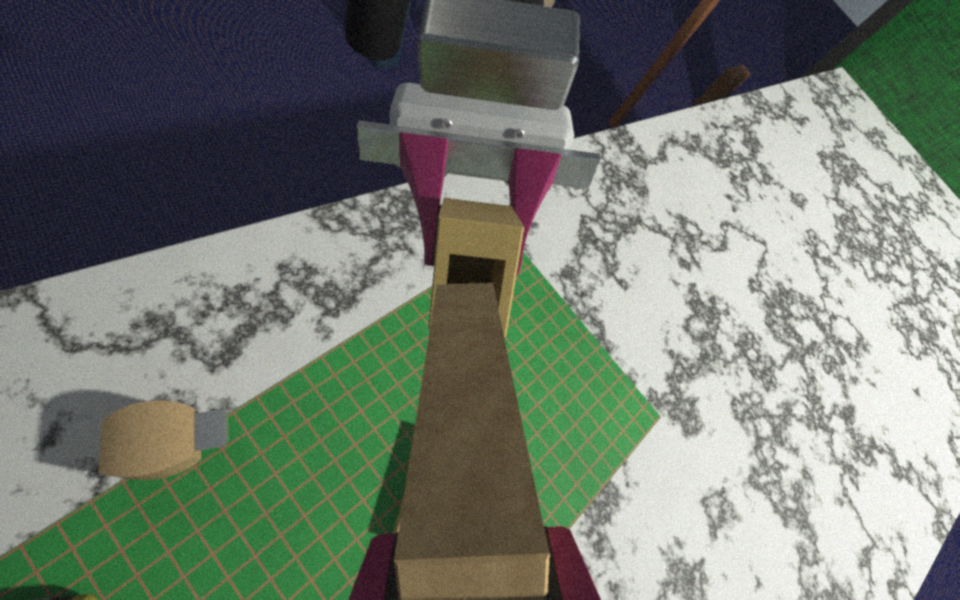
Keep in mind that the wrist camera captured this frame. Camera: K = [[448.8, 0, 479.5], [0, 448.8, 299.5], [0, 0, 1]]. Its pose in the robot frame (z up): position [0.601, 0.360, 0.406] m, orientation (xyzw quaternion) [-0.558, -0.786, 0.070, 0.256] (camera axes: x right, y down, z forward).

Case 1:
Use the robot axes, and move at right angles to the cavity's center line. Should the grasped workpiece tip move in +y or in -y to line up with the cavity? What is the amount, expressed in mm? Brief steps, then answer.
Move right ≈ 3.2 mm, along [-0.29, 0.90, 0.32]
Move away from the camera ≈ 0.3 mm, along [0.60, 0.44, -0.67]
y: 3.2 × 0.9 + 0.3 × 0.44 = 3.0 mm
Final answer: +y, 3.0 mm

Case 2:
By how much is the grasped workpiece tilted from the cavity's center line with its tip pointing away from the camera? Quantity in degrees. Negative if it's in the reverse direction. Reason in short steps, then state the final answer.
If it were straight, the grasped workpiece would be seen about 22° from end-on
It's seen about 22° from end-on
Its tail end leans 22 - 22 = 0°
Final answer: 0

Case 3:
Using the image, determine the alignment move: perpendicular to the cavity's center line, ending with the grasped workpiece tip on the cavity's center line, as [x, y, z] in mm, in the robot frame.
[-0.7, 3.0, 0.8]

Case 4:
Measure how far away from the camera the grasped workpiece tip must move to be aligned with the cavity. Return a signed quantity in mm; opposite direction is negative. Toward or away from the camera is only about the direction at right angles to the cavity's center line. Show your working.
Tip at [465, 309], cavity at [474, 283]
Gap along the axis ≈ 23.8 mm
Pushed straight in, it lands at [465, 283]
Its miss has a component of 0.9 px toward the camera
Scale that way ≈ 2.75 px/mm
Offset = 0.9 / 2.75 = 0.3 mm
Final answer: 0.3

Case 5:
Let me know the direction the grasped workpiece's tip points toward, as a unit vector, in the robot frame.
[-0.74, 0.00, -0.67]

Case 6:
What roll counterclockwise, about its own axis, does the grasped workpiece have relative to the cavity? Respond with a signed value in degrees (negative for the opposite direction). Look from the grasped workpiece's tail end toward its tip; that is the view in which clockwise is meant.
8

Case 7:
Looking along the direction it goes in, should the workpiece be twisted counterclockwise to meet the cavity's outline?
No.
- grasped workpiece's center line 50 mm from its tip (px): [468, 407]
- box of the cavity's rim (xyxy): [443, 253, 506, 312]
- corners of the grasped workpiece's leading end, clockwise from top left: [436, 284], [492, 282], [493, 333], [439, 335]
